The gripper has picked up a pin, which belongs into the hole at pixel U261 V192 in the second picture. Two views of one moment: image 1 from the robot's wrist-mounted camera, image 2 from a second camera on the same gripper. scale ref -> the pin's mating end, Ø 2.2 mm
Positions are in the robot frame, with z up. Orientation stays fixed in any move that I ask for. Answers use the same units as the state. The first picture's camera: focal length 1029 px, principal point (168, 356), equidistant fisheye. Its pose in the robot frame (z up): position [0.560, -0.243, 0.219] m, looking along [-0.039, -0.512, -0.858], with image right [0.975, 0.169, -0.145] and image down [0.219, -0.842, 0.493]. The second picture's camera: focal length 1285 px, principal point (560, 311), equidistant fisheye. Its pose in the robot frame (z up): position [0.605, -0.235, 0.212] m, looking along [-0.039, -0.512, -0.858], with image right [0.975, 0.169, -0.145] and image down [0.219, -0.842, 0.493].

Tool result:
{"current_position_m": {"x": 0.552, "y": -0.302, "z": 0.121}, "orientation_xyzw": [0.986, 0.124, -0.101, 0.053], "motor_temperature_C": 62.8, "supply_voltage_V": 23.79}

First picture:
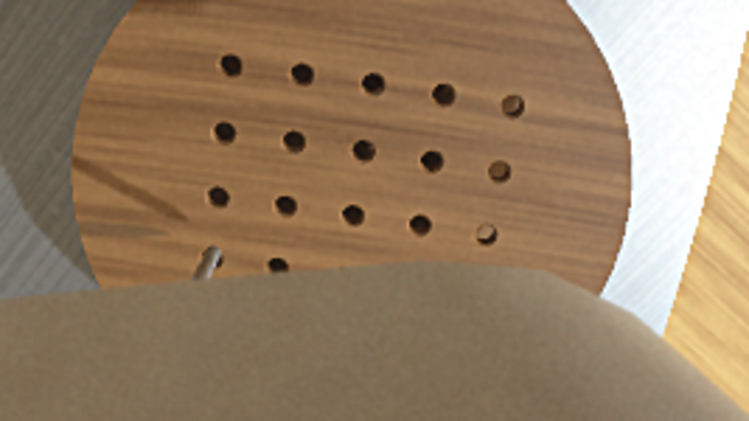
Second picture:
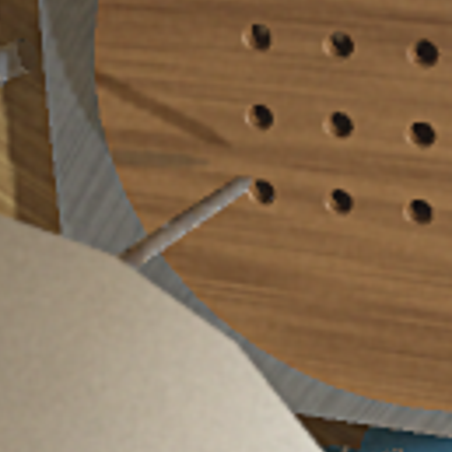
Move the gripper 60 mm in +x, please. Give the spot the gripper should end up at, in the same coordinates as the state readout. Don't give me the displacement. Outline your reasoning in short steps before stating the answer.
Now at {"x": 0.552, "y": -0.302, "z": 0.121}
Move by {"x": 0.060, "y": 0.000, "z": 0.000}
x: 0.552 + 0.060 = 0.612
y: -0.302 + 0.000 = -0.302
z: 0.121 + 0.000 = 0.121
So: {"x": 0.612, "y": -0.302, "z": 0.121}
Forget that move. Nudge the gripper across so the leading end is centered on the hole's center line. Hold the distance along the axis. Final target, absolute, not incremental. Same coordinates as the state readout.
{"x": 0.551, "y": -0.307, "z": 0.121}
